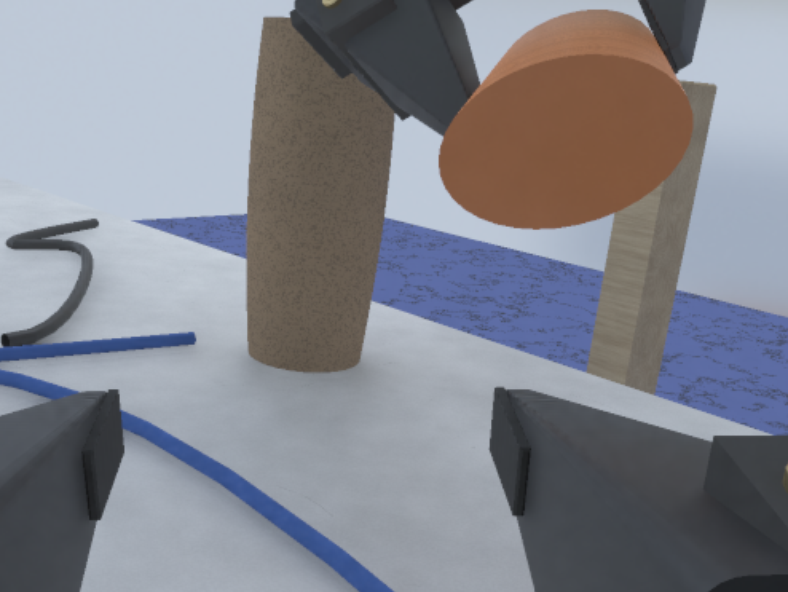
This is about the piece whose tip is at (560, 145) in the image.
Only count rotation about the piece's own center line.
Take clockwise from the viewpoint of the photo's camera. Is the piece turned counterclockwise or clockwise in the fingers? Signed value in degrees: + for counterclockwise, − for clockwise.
-14

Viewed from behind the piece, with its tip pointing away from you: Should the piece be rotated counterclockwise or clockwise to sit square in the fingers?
clockwise

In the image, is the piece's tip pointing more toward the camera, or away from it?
toward

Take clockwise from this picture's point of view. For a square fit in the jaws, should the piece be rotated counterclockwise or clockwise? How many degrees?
counterclockwise, 14 deg
